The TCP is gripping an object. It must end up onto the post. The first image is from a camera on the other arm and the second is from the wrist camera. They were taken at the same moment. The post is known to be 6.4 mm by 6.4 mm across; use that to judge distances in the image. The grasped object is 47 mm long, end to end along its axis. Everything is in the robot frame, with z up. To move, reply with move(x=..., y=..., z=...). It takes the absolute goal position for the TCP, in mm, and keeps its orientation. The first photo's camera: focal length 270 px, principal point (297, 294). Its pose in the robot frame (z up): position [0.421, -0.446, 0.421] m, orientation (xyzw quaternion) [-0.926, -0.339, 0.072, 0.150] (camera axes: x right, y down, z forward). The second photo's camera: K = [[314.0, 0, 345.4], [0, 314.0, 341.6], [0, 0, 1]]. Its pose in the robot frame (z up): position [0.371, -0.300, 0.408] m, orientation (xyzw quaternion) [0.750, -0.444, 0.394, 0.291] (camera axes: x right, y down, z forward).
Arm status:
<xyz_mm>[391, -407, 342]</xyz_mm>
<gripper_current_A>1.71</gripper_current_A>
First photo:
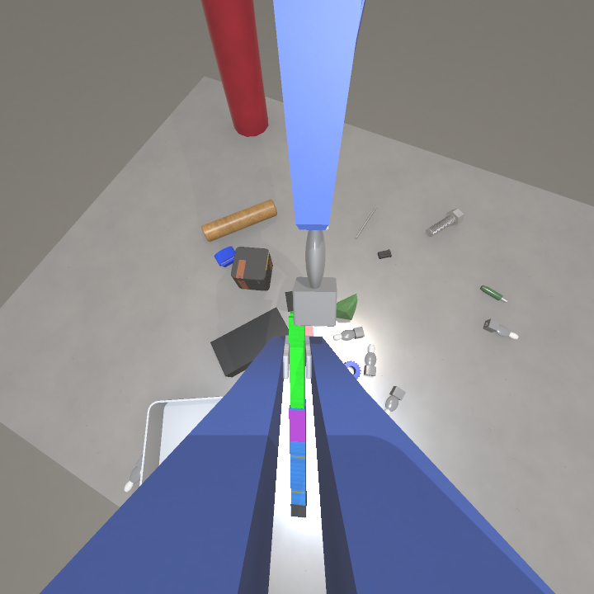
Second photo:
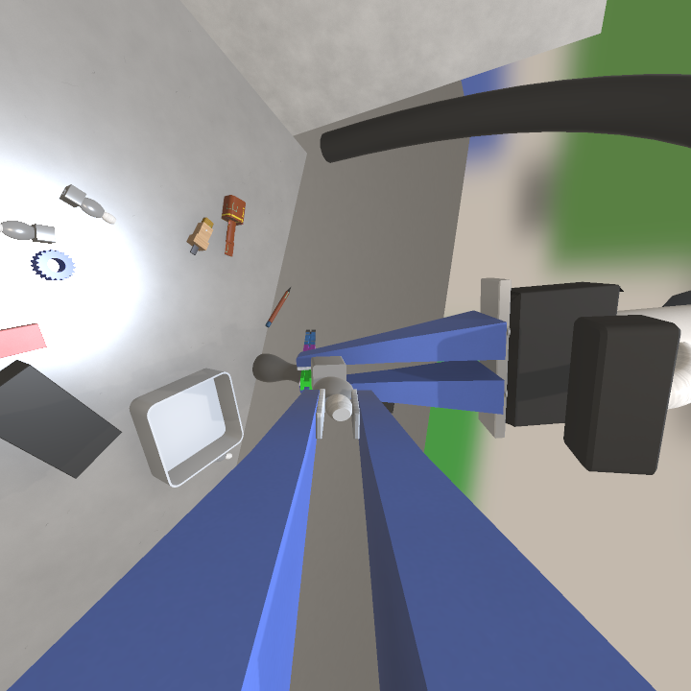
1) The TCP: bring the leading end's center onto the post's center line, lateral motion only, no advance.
move(x=381, y=-407, z=334)
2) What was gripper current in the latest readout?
1.71 A
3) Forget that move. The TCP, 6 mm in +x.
move(x=397, y=-407, z=342)
